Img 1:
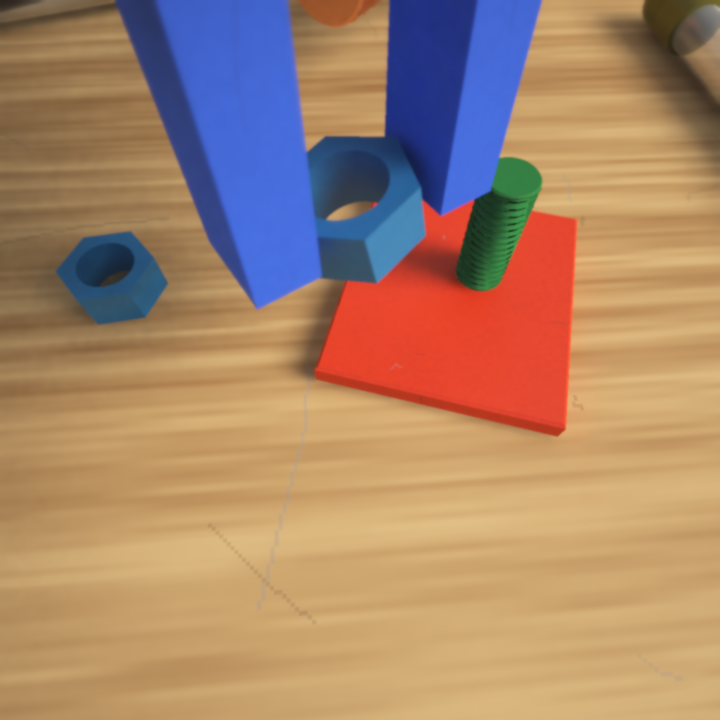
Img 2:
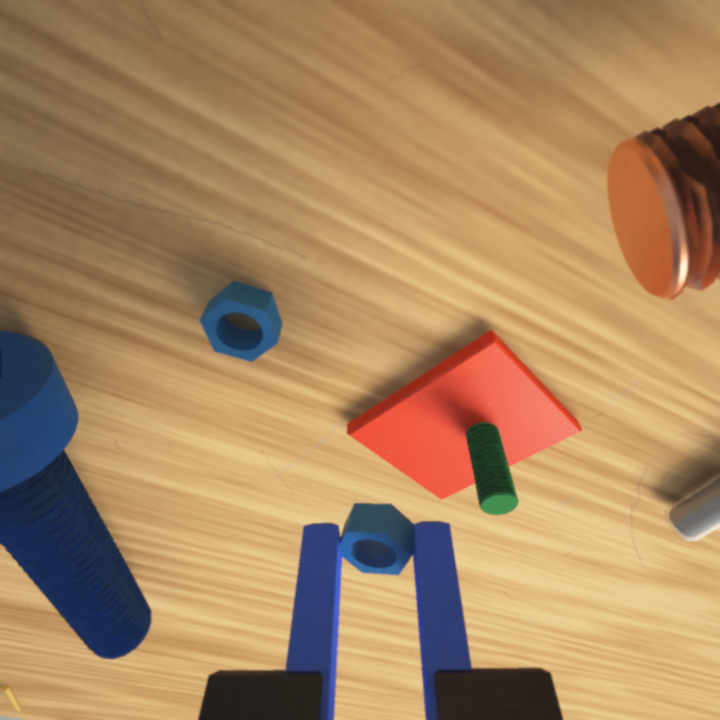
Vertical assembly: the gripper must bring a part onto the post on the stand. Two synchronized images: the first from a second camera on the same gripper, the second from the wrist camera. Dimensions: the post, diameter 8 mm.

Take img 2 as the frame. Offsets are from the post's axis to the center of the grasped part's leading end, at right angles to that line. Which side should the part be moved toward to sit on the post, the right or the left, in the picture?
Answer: right
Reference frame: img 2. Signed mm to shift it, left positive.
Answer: -24 mm
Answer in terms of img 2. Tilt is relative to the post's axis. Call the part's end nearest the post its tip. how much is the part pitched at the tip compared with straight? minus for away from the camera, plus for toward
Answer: -6°
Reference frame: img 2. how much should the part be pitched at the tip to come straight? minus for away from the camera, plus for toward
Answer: +6°
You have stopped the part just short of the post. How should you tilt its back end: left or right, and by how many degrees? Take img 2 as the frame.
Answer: Right, 10°
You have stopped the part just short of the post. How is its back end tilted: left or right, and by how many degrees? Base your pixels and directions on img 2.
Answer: Left, 10°
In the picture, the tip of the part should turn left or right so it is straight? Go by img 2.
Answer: left
